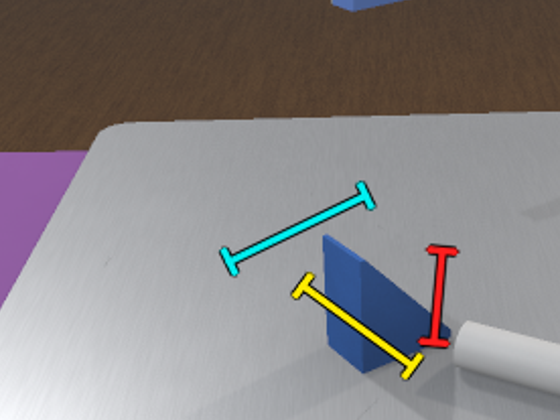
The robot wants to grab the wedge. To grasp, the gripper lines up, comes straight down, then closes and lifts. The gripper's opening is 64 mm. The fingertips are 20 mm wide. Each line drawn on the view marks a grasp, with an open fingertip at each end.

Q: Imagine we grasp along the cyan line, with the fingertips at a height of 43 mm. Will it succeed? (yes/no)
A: no
